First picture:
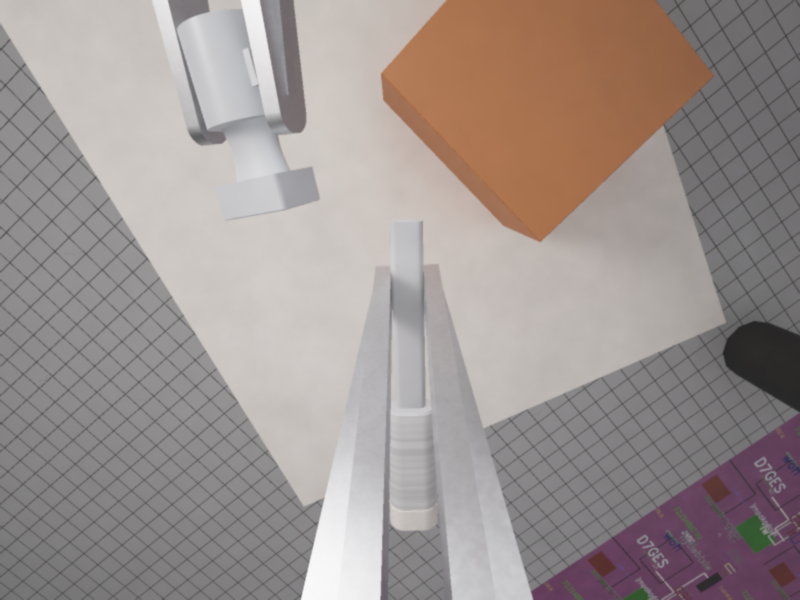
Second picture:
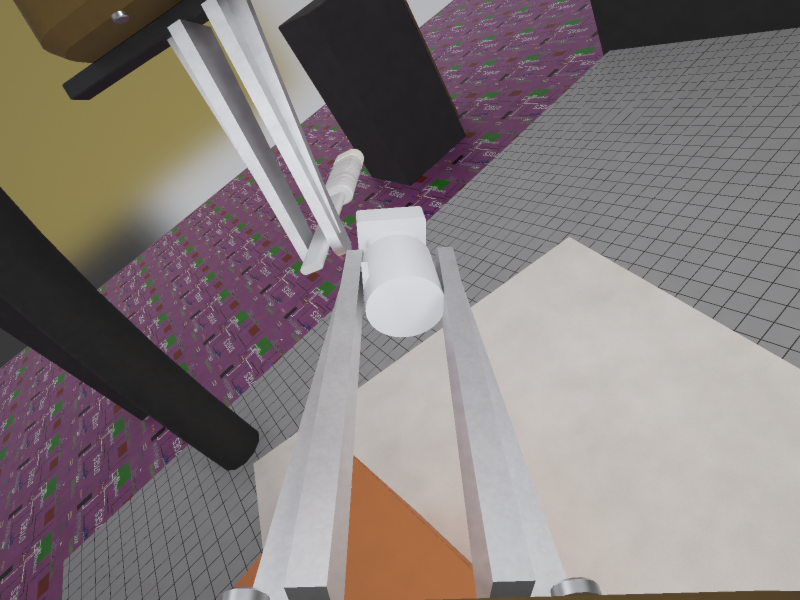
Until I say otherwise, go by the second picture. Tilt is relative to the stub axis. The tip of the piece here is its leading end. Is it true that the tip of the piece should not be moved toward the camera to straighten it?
No
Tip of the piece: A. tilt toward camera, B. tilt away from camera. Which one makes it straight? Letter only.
A
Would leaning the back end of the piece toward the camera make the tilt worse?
Yes
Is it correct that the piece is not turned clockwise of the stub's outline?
No
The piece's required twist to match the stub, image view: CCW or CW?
CCW
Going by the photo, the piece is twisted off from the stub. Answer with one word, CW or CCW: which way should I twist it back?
CCW
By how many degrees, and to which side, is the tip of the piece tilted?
8° to the left
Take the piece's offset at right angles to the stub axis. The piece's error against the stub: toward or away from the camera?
Toward
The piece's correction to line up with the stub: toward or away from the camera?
Away
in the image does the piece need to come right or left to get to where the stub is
left
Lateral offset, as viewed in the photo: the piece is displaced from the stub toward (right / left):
Right
